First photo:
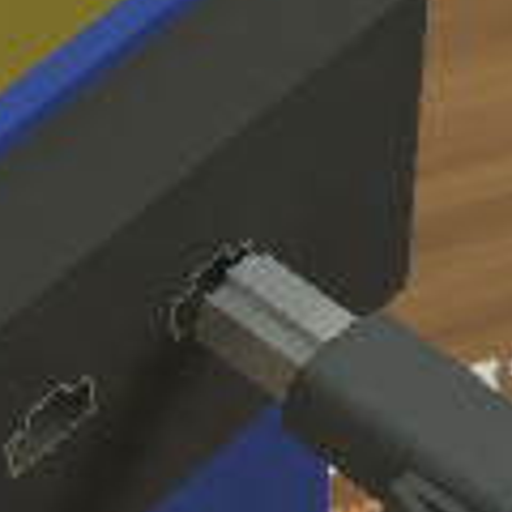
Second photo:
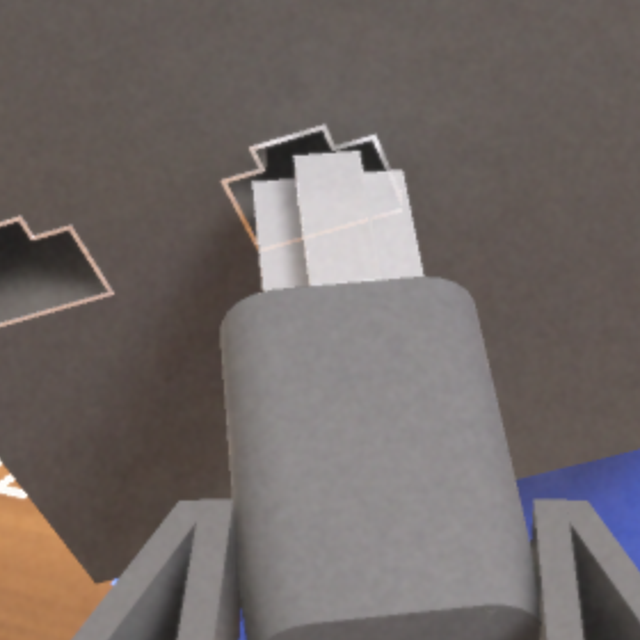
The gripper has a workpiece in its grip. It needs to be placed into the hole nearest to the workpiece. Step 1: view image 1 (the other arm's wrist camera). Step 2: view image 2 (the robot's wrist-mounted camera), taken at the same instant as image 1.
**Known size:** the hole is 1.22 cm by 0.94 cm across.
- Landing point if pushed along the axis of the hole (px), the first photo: (218, 285)
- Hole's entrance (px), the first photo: (212, 290)
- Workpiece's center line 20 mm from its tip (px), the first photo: (362, 390)
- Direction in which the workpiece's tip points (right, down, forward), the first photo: [-0.75, -0.56, 0.34]
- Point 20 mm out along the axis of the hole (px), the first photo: (335, 392)
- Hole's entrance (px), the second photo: (315, 195)
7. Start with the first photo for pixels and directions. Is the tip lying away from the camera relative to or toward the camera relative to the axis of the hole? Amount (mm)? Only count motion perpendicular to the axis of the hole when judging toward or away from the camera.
Away, 0.6 mm
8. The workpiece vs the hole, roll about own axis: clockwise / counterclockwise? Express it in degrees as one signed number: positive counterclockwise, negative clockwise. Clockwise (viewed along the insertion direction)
-19
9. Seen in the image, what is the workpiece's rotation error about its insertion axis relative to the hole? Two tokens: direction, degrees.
clockwise 19
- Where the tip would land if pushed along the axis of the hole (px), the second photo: (328, 193)
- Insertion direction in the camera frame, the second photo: [-0.04, -0.71, 0.70]
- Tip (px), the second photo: (328, 207)
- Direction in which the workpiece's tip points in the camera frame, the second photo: [-0.13, -0.71, 0.69]
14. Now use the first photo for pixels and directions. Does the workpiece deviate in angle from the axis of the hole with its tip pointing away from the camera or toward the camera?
Toward
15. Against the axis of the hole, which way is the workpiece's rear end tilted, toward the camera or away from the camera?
Away
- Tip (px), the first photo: (229, 294)
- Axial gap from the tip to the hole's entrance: 1.8 mm
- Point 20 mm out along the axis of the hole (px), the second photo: (313, 372)
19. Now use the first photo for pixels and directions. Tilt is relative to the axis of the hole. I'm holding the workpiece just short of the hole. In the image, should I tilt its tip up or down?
Up
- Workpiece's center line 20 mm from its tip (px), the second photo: (356, 388)
